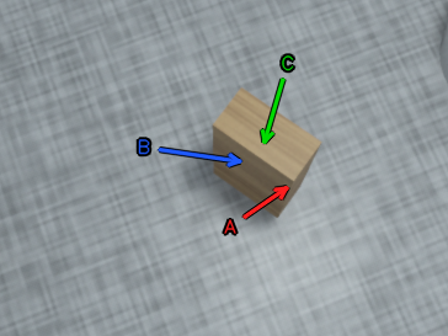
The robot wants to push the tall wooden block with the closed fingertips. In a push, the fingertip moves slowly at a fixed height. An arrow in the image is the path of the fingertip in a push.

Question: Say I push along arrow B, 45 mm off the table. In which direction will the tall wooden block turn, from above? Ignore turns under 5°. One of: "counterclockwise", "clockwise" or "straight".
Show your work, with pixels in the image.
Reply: The push goes from (160, 149) to (239, 161).
In the image, it goes mostly right.
The center of mass is at (261, 159). Projected to the push's height, it's at (260, 165).
The push's line passes through the center of mass.
Pushing right, through the center of mass, slides it with almost no turn.
Answer: straight
